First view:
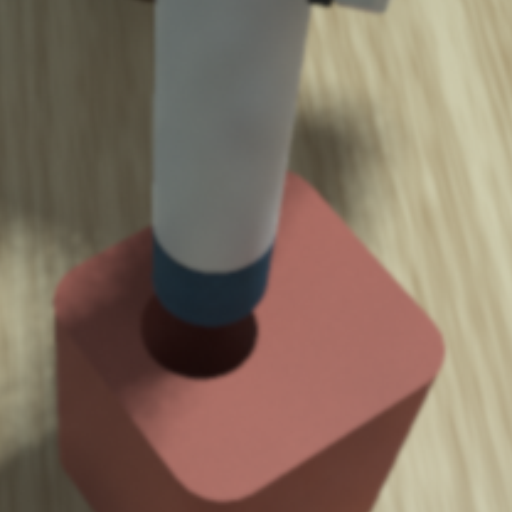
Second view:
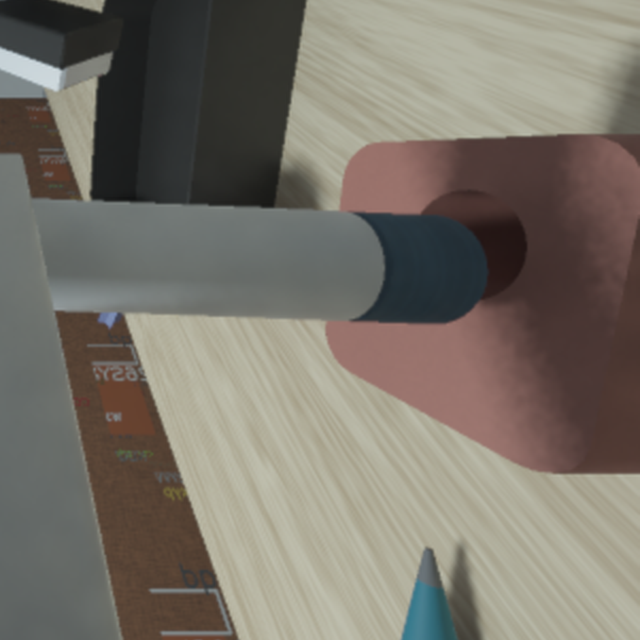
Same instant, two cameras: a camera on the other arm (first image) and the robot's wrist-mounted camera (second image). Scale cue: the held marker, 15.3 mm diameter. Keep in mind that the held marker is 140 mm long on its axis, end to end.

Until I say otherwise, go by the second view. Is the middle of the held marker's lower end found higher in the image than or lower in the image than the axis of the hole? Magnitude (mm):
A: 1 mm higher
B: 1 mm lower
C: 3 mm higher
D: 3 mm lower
D
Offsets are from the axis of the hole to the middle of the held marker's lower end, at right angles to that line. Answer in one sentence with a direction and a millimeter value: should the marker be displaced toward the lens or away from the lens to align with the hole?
It should be displaced 2 mm away from the lens.
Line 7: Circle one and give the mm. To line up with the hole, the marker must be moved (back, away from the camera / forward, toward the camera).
Back, away from the camera, 2 mm
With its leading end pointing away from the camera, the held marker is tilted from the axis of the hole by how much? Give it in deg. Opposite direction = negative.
+1
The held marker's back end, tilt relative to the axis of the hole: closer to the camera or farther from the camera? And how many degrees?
1 deg closer
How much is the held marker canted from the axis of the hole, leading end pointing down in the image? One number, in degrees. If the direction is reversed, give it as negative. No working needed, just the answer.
+2
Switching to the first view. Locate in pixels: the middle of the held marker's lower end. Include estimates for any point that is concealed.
(209, 279)
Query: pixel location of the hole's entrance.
(199, 327)
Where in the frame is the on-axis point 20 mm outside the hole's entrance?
(211, 244)
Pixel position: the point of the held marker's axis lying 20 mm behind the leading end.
(217, 191)
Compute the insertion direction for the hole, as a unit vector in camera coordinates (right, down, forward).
[-0.01, 0.48, 0.88]
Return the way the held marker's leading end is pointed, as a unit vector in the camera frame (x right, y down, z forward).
[0.03, 0.46, 0.89]
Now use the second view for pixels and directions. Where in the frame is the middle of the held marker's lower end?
(434, 269)
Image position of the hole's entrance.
(462, 245)
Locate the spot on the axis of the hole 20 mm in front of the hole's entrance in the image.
(324, 245)
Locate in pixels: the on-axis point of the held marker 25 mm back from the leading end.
(257, 262)
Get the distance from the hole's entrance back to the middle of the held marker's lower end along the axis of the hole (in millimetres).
6
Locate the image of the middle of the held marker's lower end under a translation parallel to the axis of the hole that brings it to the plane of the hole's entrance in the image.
(477, 269)
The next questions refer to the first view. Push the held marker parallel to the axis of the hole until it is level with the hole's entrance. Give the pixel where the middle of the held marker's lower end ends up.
(206, 303)
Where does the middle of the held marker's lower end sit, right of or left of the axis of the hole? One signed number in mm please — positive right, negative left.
0
